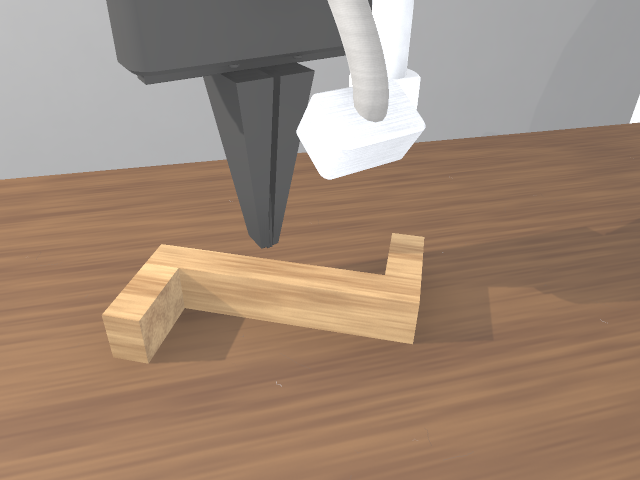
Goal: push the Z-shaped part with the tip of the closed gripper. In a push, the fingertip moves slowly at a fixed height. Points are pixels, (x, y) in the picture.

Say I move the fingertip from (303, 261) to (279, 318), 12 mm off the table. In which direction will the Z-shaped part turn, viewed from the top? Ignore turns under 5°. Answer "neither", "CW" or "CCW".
CW
